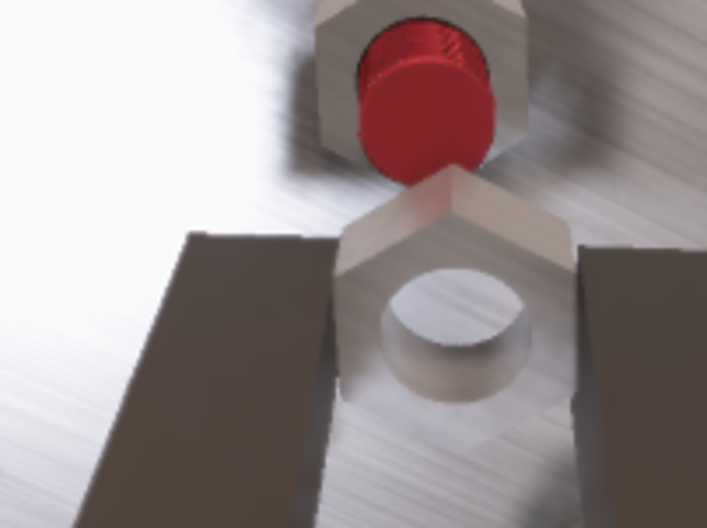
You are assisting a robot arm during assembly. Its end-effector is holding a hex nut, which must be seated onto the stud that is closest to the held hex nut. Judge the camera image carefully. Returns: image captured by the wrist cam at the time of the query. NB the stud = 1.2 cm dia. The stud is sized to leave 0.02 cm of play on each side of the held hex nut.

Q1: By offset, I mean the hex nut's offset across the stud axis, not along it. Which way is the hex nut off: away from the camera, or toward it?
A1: away
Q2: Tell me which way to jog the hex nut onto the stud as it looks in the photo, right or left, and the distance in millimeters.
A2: Left, 1 millimeter
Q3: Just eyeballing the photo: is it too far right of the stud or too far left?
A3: It's too far right.
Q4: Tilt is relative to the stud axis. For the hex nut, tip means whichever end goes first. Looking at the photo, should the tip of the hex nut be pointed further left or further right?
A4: It should be pointed further left.
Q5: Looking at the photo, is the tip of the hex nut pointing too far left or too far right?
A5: It's pointing too far right.
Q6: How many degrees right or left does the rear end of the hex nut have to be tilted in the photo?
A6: 4° right.
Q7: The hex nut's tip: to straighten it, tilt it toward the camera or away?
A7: Away, by 4°.
